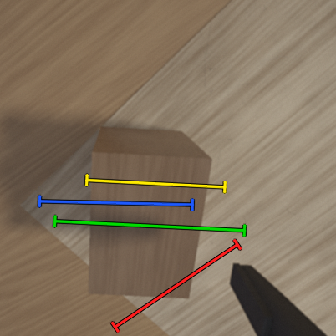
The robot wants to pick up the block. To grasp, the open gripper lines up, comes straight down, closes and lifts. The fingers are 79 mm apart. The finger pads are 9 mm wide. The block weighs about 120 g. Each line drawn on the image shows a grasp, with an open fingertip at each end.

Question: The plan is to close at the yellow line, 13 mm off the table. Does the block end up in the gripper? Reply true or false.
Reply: true
